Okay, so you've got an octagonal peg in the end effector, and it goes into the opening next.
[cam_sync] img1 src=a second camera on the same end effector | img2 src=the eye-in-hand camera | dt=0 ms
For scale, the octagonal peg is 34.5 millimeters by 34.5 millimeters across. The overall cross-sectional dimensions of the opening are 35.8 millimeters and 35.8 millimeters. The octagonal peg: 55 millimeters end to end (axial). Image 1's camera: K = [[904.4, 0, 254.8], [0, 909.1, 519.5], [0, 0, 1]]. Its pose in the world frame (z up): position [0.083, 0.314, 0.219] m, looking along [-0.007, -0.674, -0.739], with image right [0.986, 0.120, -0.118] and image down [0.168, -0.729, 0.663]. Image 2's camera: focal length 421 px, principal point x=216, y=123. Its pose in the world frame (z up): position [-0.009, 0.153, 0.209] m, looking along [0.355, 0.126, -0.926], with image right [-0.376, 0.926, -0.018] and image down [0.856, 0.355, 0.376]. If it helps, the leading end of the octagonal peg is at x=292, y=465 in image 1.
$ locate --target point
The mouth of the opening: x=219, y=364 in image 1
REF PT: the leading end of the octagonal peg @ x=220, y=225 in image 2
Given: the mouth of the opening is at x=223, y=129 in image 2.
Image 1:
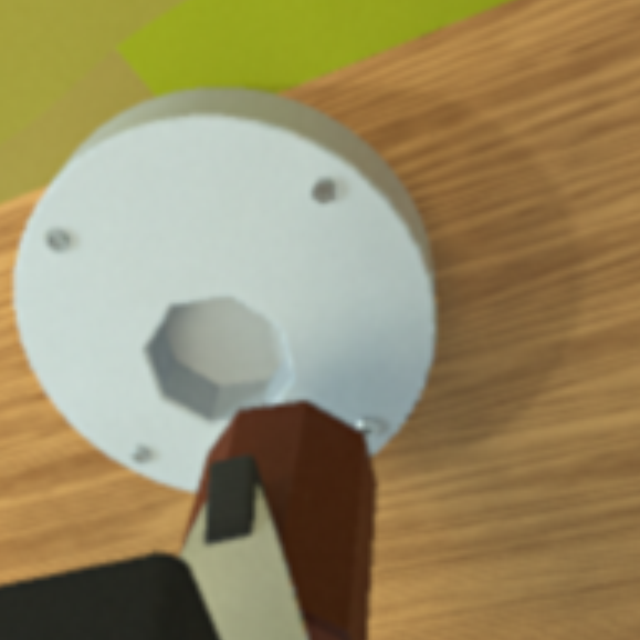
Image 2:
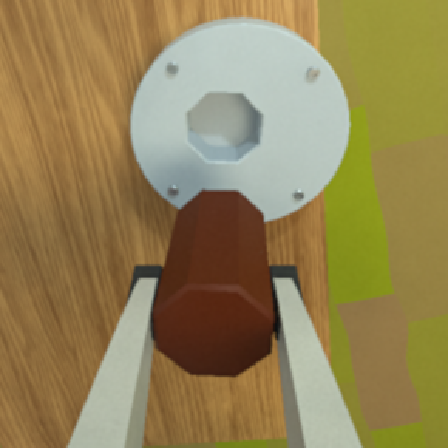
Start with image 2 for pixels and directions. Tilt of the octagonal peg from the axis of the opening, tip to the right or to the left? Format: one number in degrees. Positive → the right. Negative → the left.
2
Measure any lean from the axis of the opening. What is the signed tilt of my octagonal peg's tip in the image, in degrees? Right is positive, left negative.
2°
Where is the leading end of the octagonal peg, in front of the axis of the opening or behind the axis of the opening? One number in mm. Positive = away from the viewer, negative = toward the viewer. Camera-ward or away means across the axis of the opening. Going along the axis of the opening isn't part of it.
23.6
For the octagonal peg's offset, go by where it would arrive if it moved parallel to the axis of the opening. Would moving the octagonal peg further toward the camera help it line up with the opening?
Yes
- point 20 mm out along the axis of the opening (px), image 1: x=206, y=408
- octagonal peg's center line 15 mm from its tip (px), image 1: x=284, y=512
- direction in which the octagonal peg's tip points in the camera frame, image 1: [0.14, -0.69, 0.71]
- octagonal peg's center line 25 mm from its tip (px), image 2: x=217, y=266
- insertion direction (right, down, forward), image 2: [0.02, -0.38, 0.93]
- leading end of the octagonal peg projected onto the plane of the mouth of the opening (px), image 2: x=221, y=171
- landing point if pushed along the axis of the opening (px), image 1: x=308, y=353
